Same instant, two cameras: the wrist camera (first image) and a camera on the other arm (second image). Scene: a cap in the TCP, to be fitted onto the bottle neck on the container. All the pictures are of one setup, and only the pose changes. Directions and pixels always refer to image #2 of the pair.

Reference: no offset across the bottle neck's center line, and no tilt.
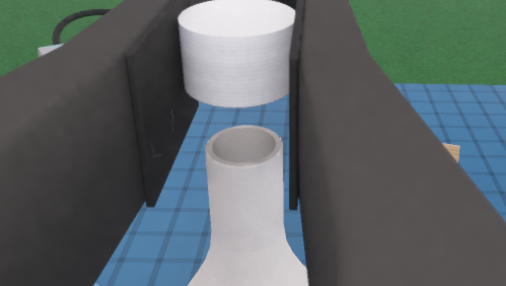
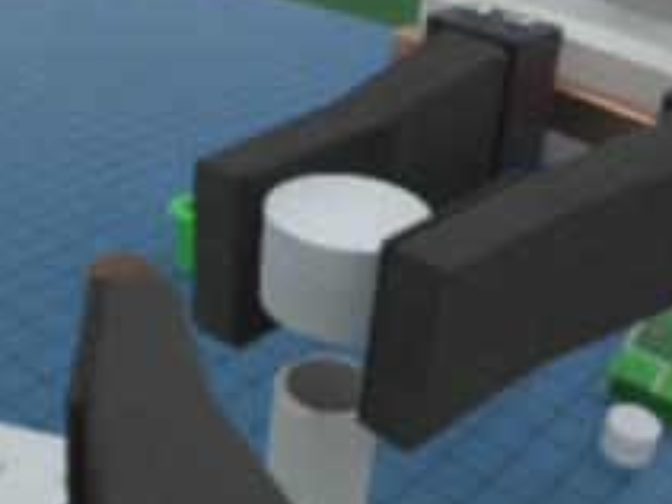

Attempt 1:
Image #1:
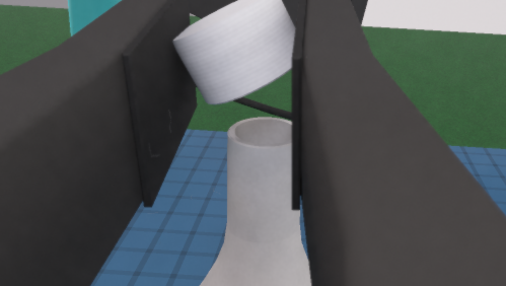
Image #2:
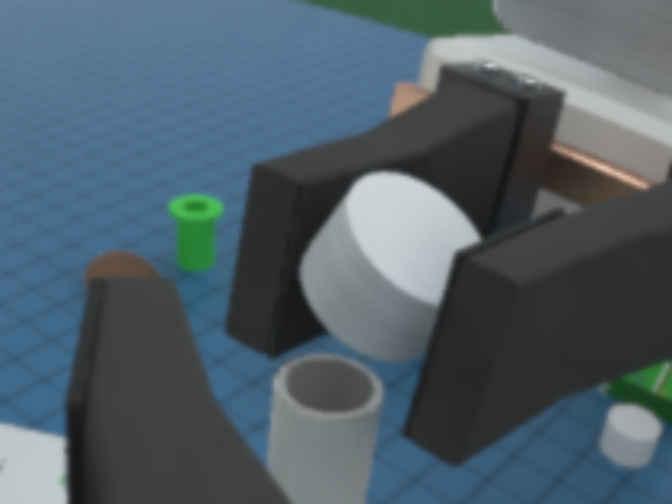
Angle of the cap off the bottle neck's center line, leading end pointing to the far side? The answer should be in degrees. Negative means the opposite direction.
16
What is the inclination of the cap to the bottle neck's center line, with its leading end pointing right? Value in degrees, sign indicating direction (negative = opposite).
-24
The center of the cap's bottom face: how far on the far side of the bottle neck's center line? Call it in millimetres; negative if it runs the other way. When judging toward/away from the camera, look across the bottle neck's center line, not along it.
2.7
